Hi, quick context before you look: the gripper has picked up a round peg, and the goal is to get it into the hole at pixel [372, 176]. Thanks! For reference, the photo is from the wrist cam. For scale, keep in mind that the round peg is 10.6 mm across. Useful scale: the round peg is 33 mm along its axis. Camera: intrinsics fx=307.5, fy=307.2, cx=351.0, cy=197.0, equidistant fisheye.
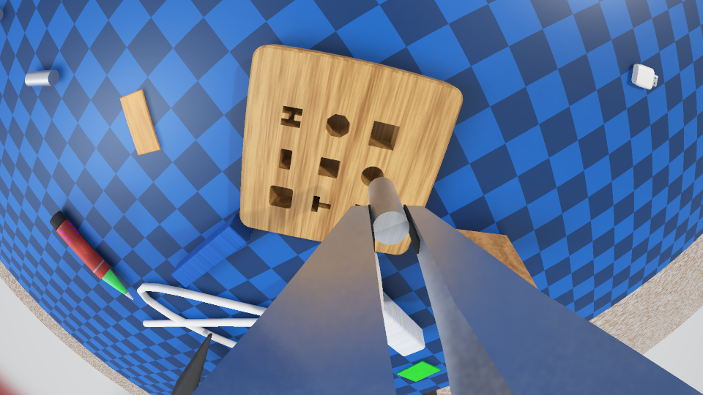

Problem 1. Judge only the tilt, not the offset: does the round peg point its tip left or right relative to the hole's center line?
left
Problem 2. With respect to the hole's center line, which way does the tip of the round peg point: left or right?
left
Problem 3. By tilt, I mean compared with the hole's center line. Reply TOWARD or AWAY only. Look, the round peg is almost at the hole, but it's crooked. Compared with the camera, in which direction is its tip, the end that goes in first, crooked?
AWAY
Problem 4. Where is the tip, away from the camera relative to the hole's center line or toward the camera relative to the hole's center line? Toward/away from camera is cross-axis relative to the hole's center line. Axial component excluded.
toward
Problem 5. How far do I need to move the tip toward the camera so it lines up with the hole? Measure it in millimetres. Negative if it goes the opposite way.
-7.6
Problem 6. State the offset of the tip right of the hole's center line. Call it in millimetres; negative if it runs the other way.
3.1
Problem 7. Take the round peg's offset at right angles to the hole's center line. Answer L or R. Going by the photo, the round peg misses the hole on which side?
R
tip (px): x=381, y=190
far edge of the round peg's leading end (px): x=383, y=202
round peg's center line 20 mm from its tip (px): x=386, y=210
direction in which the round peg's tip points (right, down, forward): [0.01, -0.35, 0.94]
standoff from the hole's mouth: 27.8 mm
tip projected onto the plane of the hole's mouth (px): x=377, y=161
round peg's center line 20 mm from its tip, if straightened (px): x=385, y=219
